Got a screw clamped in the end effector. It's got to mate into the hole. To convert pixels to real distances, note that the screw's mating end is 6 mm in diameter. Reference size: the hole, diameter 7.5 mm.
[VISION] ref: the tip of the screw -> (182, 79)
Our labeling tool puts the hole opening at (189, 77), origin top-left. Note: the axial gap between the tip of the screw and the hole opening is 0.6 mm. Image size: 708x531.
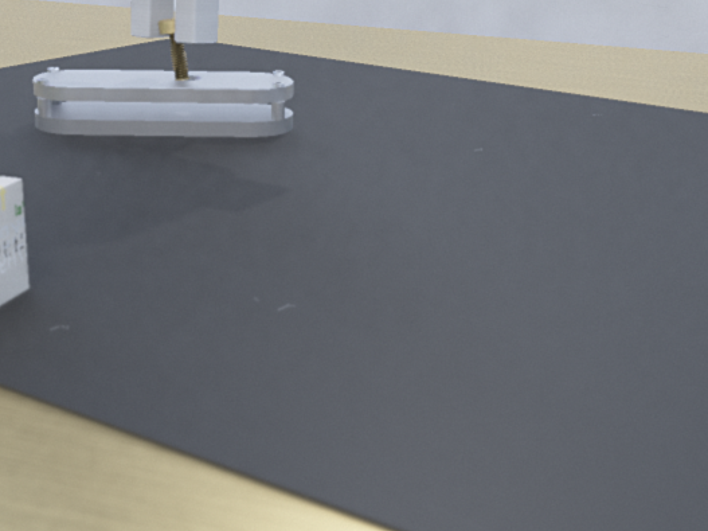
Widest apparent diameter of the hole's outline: 20 px
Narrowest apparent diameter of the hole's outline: 4 px
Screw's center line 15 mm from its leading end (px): (176, 38)
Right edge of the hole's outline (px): (199, 77)
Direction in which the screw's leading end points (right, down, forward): [0.12, 0.95, 0.28]
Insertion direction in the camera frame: [-0.02, 0.94, 0.35]
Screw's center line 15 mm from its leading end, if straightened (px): (181, 38)
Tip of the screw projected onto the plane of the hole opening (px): (182, 81)

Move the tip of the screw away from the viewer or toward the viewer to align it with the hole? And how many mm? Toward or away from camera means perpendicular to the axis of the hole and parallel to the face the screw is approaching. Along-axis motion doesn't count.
Can't tell exactly from this view: somewhere between 1.0 mm away and 13.0 mm away. A closer look or another angle would help.

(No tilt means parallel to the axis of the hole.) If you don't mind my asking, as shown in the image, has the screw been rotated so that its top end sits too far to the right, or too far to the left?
Its top end sits 7° too far to the left.
